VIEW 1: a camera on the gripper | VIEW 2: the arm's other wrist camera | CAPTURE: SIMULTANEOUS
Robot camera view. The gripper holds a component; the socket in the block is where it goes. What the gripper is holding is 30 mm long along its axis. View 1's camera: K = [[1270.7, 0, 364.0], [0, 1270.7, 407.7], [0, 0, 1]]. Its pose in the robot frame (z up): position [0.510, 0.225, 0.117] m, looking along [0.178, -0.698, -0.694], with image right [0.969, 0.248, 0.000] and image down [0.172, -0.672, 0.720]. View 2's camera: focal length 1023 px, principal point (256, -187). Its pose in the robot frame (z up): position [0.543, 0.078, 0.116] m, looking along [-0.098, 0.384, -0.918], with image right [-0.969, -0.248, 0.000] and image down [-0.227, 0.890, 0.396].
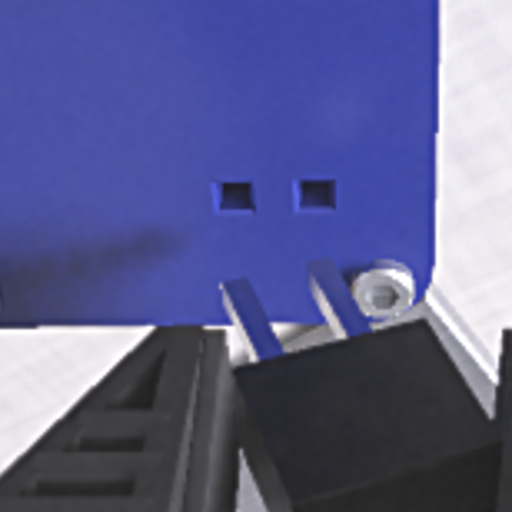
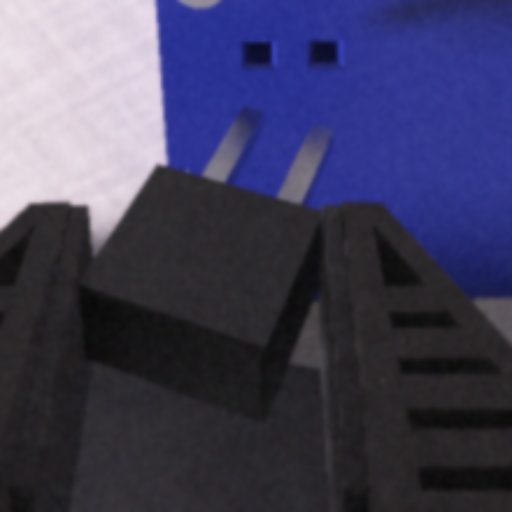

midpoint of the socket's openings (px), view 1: (274, 198)
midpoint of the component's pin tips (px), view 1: (276, 279)
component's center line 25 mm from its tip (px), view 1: (377, 469)
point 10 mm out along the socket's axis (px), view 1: (268, 263)
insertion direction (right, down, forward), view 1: [0.00, -0.72, 0.69]
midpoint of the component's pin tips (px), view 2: (288, 126)
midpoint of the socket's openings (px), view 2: (292, 54)
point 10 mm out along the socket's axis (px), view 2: (295, 110)
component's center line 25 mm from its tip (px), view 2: (192, 309)
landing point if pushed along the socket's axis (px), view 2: (285, 55)
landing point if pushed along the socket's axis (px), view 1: (282, 197)

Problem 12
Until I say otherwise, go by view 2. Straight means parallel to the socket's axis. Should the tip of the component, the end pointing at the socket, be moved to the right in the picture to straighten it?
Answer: No

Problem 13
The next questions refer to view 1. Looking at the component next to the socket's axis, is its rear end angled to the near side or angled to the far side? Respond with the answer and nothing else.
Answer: near side

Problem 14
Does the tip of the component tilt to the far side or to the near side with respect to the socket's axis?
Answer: far side
